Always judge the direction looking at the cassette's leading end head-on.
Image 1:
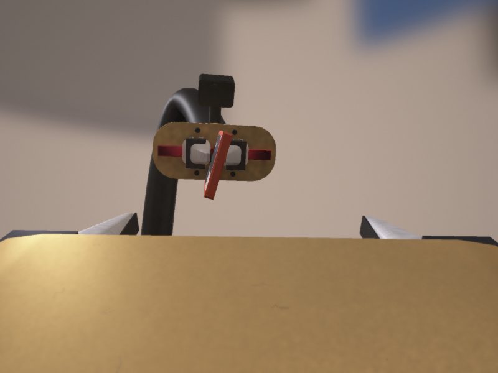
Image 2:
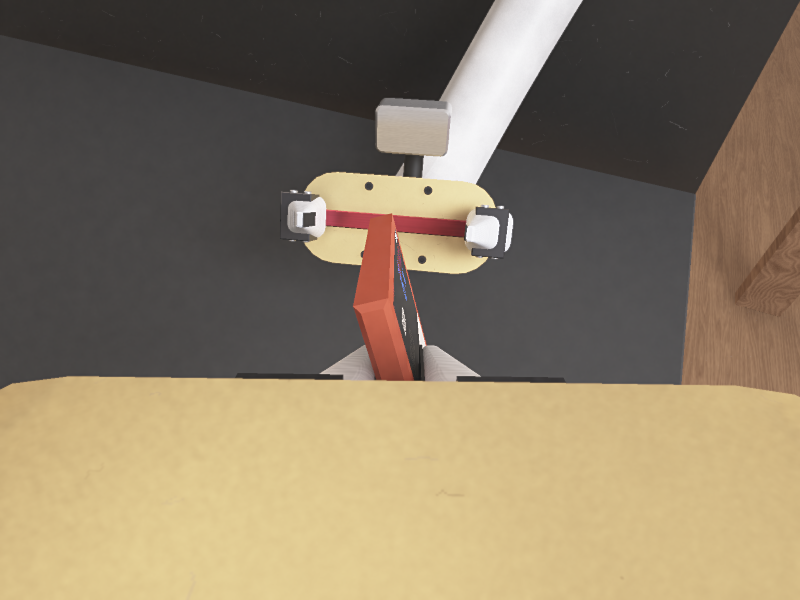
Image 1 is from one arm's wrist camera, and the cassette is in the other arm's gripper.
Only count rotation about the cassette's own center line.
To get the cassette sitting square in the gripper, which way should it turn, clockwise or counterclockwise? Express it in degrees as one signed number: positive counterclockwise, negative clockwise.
+15

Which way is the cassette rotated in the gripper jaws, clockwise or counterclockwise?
clockwise
